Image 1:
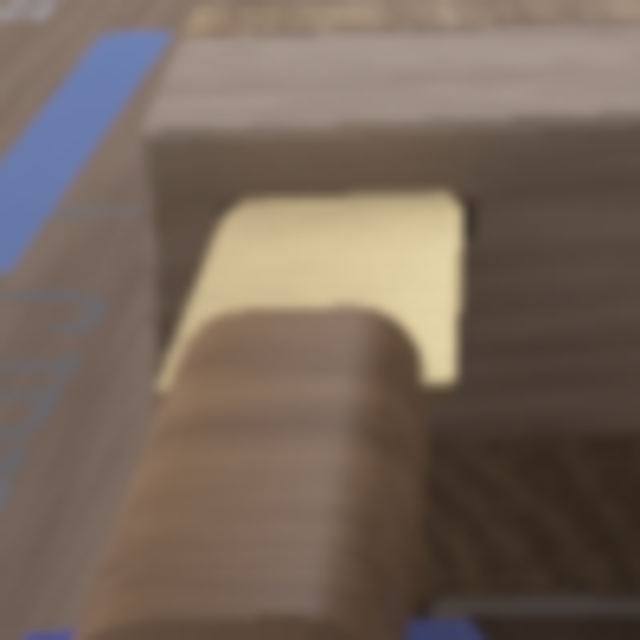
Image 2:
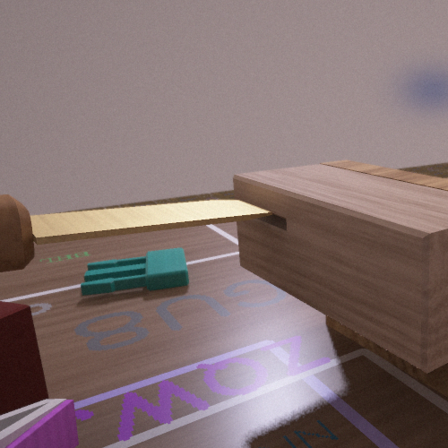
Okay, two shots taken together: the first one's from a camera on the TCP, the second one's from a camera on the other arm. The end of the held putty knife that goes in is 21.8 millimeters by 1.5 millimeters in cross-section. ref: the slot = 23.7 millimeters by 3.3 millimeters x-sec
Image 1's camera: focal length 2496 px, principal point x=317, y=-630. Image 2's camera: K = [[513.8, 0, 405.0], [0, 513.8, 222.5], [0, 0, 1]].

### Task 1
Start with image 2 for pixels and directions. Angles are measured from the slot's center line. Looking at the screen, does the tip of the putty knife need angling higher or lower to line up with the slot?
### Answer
Higher
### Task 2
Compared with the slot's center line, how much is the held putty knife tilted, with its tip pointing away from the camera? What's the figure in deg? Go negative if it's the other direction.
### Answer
+1.8
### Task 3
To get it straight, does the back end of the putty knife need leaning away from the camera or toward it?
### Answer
Away from the camera
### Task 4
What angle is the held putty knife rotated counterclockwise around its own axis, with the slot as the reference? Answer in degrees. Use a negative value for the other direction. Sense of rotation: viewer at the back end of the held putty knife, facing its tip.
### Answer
0.0
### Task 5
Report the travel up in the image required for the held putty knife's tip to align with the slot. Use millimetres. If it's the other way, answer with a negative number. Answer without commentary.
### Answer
-3.4
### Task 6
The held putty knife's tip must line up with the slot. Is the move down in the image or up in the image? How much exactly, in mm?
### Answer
down, 3.4 mm
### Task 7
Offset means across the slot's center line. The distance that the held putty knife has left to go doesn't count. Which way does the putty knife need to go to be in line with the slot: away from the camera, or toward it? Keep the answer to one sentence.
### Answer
It needs to go away from the camera.
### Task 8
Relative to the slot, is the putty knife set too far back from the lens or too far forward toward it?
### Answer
Too far forward toward the lens, 1.1 mm.
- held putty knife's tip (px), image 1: x=347, y=200
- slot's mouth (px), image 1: x=349, y=228
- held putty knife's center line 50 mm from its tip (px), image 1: x=306, y=385
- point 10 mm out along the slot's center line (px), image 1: x=342, y=267
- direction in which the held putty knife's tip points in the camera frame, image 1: [0.07, 0.06, 1.00]
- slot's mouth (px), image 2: x=264, y=217
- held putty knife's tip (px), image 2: x=255, y=207
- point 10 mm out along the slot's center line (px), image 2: x=230, y=223
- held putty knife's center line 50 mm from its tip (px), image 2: x=40, y=228
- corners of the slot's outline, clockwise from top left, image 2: x=244, y=204, x=284, y=220, x=285, y=232, x=245, y=215
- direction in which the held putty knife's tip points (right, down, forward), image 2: [0.72, -0.11, 0.68]
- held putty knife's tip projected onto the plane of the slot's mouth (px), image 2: x=263, y=205
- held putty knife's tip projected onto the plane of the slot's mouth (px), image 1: x=348, y=191
